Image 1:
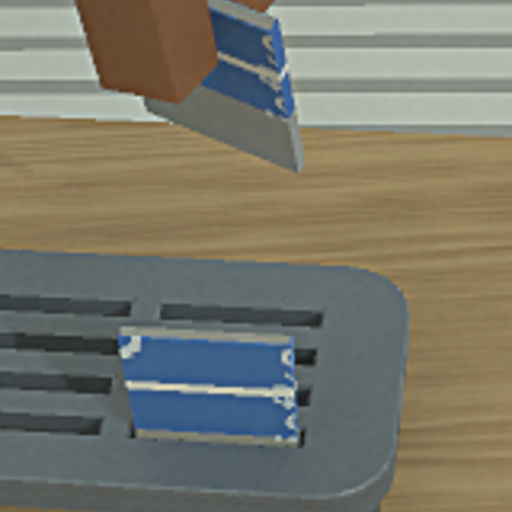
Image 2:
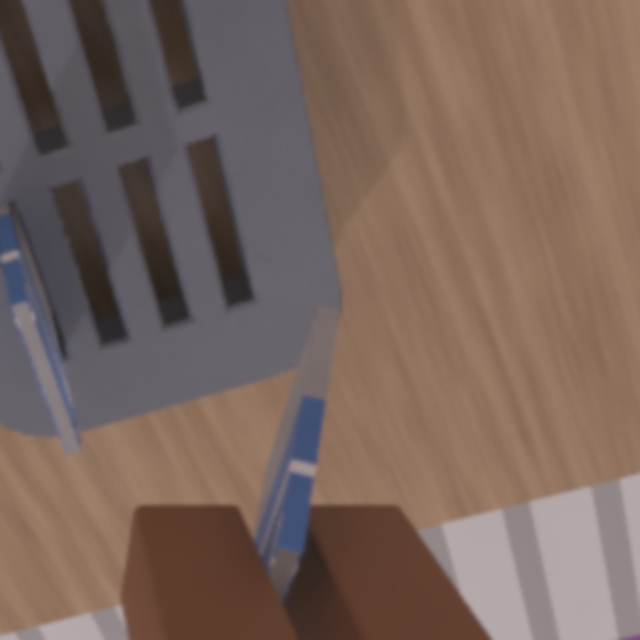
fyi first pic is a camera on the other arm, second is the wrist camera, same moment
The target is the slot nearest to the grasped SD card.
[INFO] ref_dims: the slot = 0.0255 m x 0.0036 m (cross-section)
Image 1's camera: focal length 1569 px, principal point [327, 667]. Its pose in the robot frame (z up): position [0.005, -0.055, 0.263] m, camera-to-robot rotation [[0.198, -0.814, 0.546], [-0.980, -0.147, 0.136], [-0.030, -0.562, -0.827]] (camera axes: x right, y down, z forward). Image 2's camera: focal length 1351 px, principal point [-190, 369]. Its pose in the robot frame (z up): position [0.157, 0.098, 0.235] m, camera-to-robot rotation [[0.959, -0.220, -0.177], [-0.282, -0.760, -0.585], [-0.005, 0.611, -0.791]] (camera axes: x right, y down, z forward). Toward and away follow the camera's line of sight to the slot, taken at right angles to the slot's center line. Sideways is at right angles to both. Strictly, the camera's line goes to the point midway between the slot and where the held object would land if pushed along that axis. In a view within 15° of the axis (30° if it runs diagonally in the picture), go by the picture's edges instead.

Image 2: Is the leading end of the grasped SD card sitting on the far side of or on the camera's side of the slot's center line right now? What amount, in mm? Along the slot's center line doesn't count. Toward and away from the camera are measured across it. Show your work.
Image 2: leading end at [301, 391], slot at [223, 227]
Image 1: leading end at [225, 137], slot at [240, 313]
Let g be the gap along the axis, d the offset away from image 2's camera, and s the offset to the right in image 2
s ≈ 0.4 mm
In image 2 it looks 19.1 mm out along the axis: 0.58 g + 0.82 d = 19.1
In image 1 it looks 24.0 mm out along the axis: 0.73 g - 0.05 d + 0.68 s = 24.0
Solving: g = 32.5 mm, d = 0.3 mm
Final answer: Far side, 0.3 mm
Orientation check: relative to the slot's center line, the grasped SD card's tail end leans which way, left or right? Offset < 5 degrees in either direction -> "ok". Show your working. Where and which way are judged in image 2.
Leading end at [301, 391]
20 mm back along its center line: [276, 532]
If it were straight, that would be at [361, 525]
The difference has a component of 80.7 px left
At about 11.12 px/mm, that's 80.7 / 11.12 = 7.3 mm
Its tail end leans asin(7.3 / 20) = 21° that way, so its leading end points right
Final answer: Left
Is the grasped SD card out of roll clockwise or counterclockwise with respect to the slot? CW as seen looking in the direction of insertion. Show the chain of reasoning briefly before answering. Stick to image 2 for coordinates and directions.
Across its leading end, its midline runs from [290, 389] to [311, 393]
Matched to the slot, that would run from [290, 391] to [311, 391]
So it's rolled about 22° clockwise
Final answer: Clockwise
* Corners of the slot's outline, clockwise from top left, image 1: [162, 301], [322, 309], [320, 325], [158, 316]
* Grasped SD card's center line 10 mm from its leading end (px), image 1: [214, 96]
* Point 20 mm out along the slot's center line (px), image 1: [229, 210]
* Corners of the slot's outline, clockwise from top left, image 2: [187, 146], [217, 136], [256, 301], [228, 309]
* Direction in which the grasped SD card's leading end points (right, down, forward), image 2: [0.36, -0.66, 0.66]
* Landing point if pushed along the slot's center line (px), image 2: [227, 228]
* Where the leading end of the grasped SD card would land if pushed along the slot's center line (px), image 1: [243, 311]
